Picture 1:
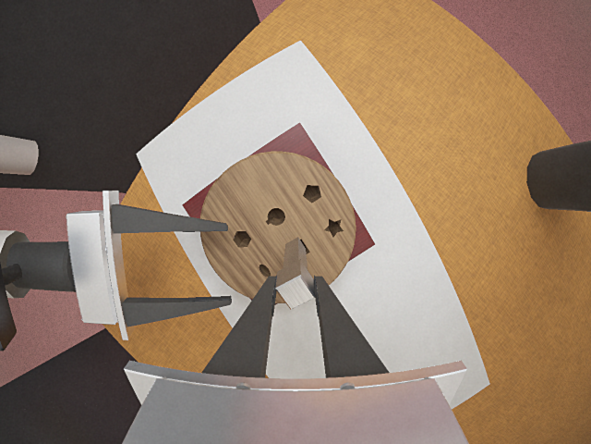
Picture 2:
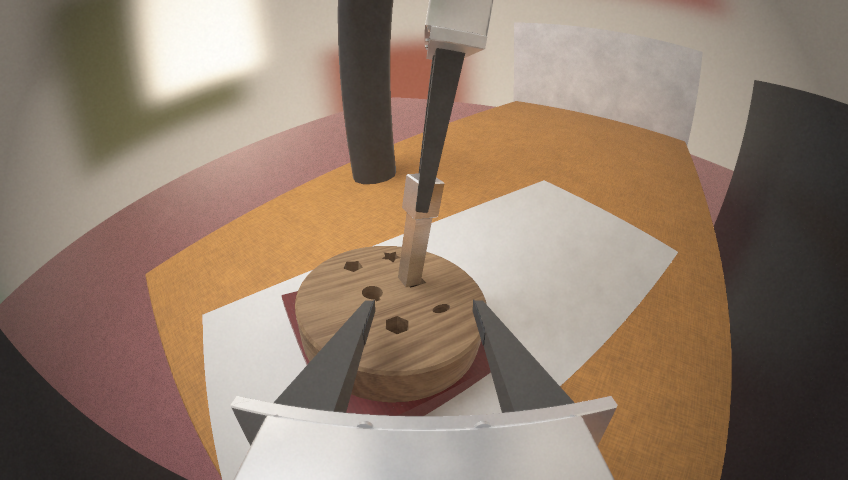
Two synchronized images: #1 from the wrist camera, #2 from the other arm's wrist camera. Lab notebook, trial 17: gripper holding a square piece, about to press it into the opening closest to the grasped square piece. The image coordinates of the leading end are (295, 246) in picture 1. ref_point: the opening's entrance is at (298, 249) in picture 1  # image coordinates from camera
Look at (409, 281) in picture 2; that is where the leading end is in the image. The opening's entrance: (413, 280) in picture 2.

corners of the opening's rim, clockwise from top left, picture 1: (287, 247), (301, 238), (310, 252), (296, 260)
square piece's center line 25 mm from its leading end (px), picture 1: (295, 257)
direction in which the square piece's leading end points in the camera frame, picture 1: [0.00, -0.26, 0.97]
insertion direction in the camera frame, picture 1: [-0.01, -0.21, 0.98]
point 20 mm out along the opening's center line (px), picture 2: (416, 258)
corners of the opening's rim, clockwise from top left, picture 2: (400, 277), (416, 272), (426, 282), (410, 287)
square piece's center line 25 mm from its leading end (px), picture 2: (413, 253)
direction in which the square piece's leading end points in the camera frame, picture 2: [-0.15, 0.86, 0.49]
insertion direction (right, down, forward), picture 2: [-0.10, 0.87, 0.49]
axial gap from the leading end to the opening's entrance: 1 mm
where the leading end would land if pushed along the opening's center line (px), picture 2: (408, 281)
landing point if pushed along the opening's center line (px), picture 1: (295, 245)
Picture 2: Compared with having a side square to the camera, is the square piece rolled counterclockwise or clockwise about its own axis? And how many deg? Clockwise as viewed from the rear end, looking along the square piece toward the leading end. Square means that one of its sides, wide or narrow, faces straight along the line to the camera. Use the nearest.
34° counterclockwise
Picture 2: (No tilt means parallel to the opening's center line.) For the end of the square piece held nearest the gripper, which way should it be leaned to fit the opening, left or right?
left
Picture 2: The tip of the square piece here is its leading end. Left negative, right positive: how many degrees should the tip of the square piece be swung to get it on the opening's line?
3°
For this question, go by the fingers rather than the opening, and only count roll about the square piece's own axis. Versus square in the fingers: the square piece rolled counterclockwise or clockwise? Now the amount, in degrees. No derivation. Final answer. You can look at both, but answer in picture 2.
31° counterclockwise
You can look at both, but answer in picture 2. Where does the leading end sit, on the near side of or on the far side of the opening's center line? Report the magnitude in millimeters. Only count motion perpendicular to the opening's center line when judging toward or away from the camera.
3 mm to the near side
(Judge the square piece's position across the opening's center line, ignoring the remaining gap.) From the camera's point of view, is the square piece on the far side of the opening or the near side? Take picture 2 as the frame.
The near side
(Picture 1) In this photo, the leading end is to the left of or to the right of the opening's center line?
left
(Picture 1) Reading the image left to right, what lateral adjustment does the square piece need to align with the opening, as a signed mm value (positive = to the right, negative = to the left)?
+3 mm
